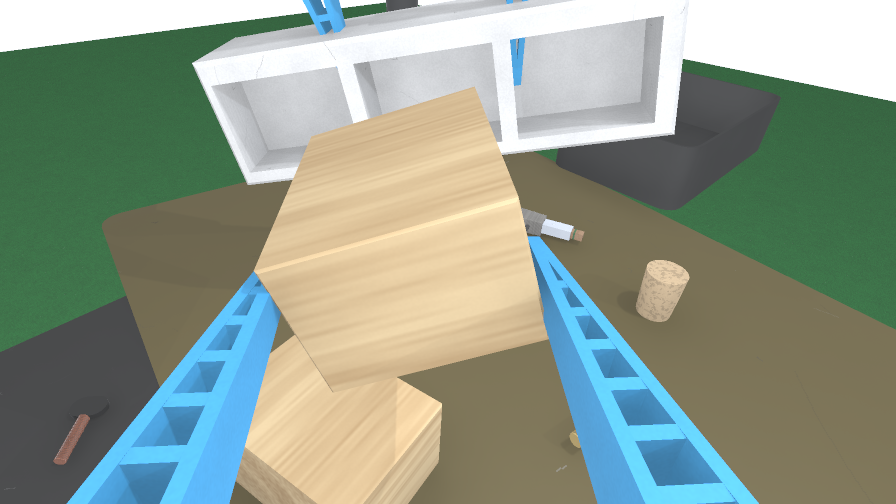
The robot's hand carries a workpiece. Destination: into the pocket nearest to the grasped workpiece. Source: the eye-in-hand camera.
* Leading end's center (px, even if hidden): (411, 165)
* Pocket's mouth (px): (430, 104)
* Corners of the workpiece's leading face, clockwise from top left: (314, 136), (473, 88), (498, 192), (358, 231)
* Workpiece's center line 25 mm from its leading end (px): (411, 198)
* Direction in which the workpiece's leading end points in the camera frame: [-0.07, -0.57, 0.82]
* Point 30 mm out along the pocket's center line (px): (423, 130)
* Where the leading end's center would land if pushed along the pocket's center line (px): (427, 108)

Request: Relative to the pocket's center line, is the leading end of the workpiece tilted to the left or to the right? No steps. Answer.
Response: Left

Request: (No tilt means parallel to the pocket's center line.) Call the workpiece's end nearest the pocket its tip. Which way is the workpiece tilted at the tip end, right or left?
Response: Left

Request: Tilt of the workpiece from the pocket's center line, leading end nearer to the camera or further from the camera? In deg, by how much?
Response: 4.5° further

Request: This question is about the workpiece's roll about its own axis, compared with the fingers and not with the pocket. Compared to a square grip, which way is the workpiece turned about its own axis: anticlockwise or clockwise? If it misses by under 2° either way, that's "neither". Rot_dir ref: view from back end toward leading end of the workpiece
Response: Anticlockwise

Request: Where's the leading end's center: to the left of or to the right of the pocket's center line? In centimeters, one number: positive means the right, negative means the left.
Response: -0.08

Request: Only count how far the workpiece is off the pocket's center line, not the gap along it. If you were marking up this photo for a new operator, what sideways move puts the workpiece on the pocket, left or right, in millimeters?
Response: Right, 0.8 mm

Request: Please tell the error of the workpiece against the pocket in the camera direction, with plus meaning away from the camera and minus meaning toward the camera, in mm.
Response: +2.5 mm

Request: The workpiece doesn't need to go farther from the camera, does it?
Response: No, it doesn't.

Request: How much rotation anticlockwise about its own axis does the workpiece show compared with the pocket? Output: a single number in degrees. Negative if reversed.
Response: 6.3

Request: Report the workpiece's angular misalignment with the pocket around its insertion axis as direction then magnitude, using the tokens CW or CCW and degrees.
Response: CCW 6.3
